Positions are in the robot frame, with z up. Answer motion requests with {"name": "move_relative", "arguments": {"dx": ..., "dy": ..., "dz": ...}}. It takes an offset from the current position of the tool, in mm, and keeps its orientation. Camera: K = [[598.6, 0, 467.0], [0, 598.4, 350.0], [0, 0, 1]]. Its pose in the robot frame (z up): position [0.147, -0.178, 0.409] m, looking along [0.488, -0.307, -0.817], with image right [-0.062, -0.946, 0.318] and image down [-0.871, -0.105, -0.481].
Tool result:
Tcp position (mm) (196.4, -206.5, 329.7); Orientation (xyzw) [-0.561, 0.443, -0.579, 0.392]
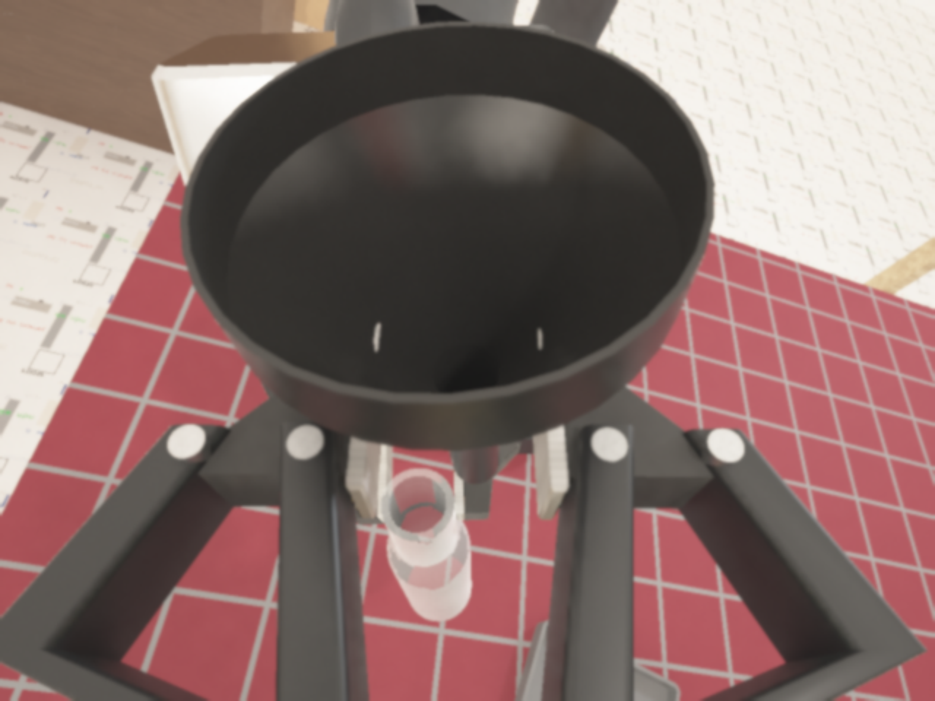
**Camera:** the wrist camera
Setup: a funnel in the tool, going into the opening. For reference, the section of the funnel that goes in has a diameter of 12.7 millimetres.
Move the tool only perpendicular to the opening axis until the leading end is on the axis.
{"name": "move_relative", "arguments": {"dx": 0.8, "dy": 14.3, "dz": -5.0}}
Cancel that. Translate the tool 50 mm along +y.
{"name": "move_relative", "arguments": {"dx": 0.0, "dy": 50.0, "dz": 0.0}}
